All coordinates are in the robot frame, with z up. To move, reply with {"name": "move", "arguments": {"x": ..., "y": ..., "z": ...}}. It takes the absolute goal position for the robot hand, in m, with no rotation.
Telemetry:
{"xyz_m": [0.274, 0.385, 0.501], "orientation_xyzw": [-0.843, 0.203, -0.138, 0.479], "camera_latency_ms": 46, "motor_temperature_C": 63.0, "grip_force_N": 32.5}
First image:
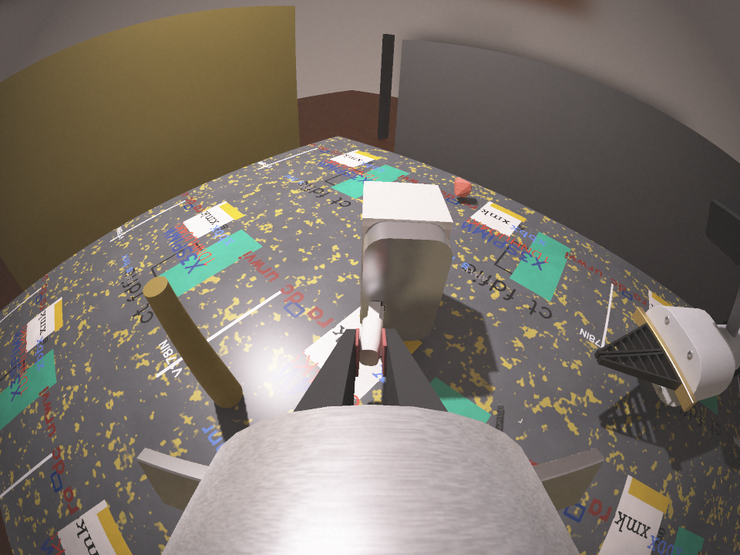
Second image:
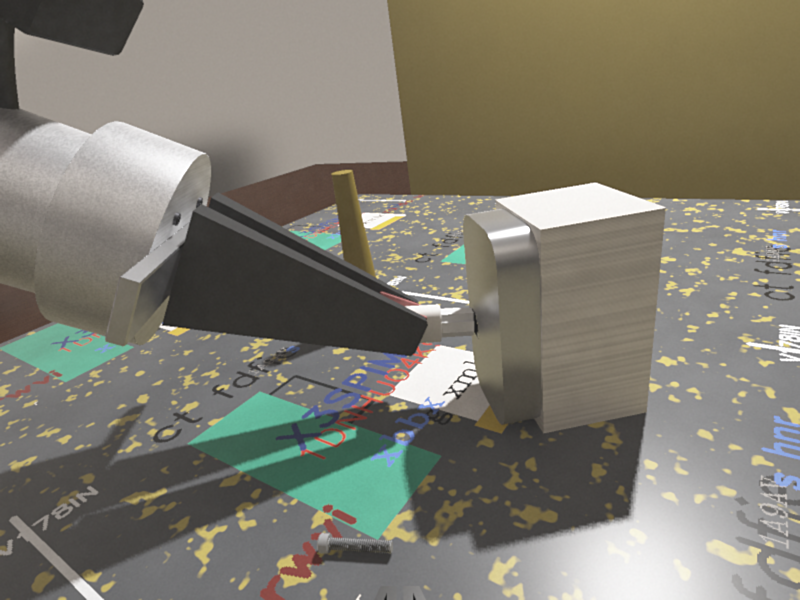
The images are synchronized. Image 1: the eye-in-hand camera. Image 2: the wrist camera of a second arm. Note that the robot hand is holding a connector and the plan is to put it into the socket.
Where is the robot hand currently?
[0.274, 0.385, 0.501]
